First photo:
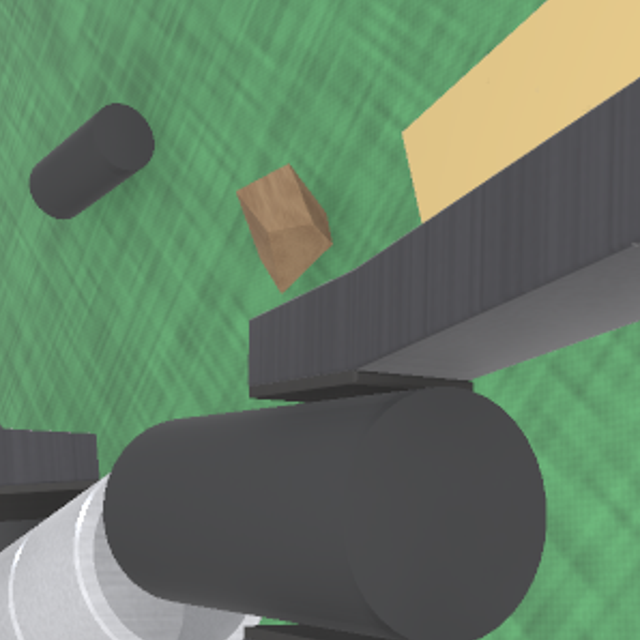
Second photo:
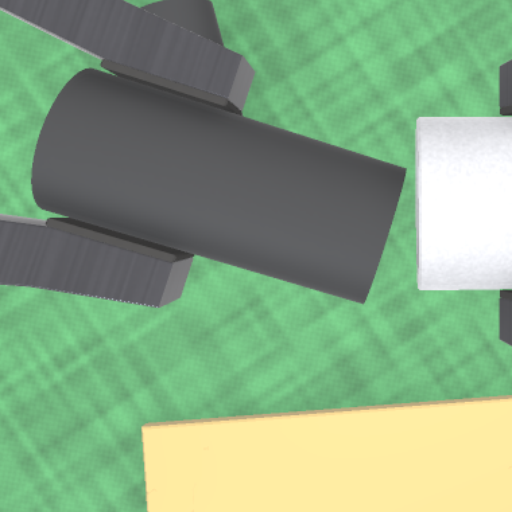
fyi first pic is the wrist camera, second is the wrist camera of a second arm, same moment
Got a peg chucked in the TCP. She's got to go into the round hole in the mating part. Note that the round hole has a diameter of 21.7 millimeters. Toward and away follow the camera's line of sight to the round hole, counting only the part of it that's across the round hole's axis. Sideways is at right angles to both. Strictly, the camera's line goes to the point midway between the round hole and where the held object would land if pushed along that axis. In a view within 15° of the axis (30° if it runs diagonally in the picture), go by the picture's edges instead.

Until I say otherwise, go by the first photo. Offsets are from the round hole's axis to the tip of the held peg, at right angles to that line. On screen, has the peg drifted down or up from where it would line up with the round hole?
Up
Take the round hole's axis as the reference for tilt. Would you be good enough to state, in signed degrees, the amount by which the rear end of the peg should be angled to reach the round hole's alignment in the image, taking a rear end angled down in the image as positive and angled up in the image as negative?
-14.5°
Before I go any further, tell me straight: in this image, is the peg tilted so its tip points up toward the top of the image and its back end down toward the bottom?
Yes
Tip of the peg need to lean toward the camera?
Yes
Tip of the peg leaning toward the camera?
No
